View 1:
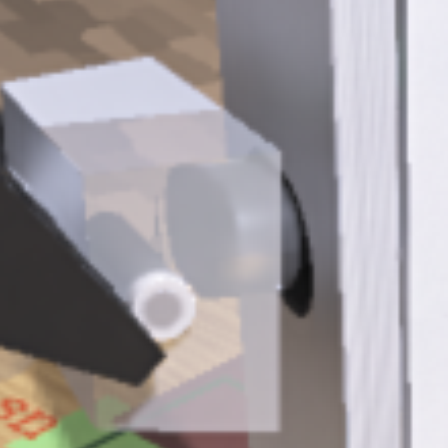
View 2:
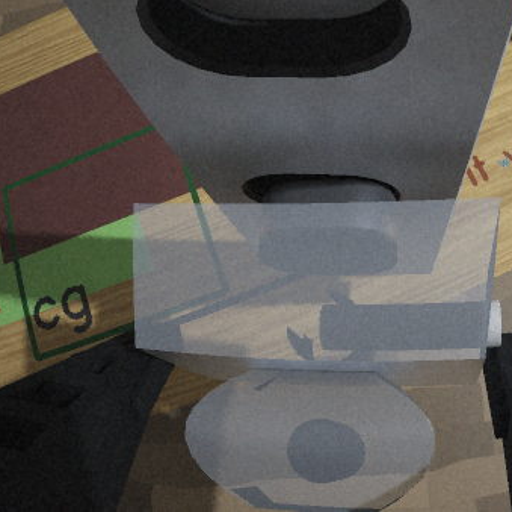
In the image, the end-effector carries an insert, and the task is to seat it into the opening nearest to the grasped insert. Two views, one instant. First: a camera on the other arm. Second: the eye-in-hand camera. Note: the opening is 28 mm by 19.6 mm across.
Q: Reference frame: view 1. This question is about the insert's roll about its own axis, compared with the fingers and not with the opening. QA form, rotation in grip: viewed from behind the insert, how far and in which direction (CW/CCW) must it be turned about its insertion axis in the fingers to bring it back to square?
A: 4° CW
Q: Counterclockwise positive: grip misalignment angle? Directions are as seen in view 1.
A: +4°
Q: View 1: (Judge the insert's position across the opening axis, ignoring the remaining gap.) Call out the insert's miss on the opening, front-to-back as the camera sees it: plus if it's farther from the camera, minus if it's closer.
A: -2.9 mm
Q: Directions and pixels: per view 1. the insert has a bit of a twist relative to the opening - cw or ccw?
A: ccw
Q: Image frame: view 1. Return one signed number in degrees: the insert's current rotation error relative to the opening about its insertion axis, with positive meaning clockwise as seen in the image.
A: -6
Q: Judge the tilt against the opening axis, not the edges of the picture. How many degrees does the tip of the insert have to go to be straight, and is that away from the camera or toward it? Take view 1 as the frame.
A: 3°, toward the camera
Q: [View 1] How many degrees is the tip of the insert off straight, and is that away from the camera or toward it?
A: 3°, away from the camera
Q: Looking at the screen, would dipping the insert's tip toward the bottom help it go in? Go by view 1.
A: No
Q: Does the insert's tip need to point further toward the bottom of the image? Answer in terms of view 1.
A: No
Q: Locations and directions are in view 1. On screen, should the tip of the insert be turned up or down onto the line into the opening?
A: up
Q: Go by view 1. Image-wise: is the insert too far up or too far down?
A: Too far up
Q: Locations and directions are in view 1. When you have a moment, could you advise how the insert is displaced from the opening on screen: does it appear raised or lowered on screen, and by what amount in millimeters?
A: Raised, 1.2 mm
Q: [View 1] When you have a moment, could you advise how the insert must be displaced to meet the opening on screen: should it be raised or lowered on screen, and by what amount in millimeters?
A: Lowered, 1.2 mm
